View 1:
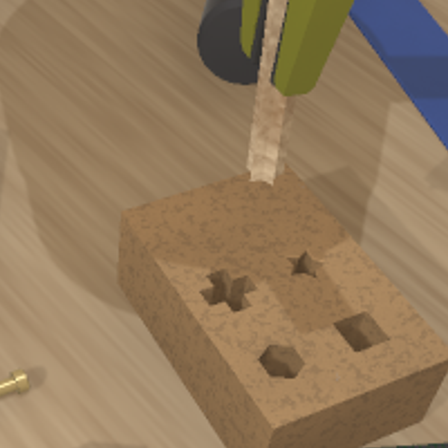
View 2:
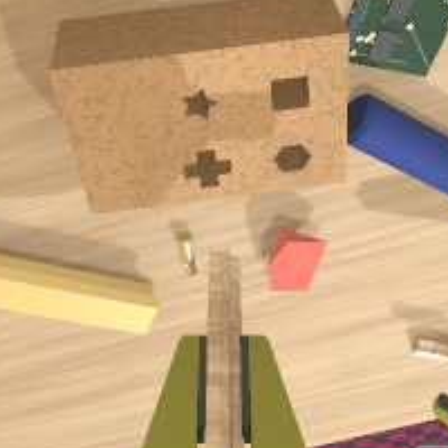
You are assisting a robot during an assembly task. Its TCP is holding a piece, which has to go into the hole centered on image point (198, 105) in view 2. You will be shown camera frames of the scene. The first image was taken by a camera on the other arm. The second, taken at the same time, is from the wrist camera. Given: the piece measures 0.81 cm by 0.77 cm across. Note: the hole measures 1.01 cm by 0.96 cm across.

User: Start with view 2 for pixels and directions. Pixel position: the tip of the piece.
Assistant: (222, 258)

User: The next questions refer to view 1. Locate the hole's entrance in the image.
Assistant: (305, 263)

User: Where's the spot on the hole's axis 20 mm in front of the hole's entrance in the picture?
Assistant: (322, 204)

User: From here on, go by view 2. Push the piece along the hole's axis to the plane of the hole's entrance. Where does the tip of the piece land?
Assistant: (212, 163)

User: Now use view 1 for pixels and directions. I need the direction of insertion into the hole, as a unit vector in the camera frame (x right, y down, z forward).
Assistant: [-0.03, 0.57, 0.82]

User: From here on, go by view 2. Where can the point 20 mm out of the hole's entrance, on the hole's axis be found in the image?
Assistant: (203, 151)

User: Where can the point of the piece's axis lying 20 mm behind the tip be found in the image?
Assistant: (222, 324)

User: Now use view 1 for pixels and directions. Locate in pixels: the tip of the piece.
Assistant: (264, 173)

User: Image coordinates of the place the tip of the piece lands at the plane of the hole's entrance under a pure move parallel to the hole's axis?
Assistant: (239, 292)

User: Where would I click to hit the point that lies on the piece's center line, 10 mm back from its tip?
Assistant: (269, 133)

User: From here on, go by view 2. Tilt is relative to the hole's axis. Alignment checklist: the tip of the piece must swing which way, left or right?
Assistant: left

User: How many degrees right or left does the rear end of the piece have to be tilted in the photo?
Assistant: 5° right.

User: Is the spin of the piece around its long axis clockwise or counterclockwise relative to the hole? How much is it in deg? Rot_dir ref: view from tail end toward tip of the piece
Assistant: 5 deg clockwise

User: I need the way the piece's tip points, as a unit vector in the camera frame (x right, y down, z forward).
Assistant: [0.00, -0.63, 0.77]

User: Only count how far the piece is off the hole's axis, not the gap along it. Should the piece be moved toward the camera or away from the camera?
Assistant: toward the camera
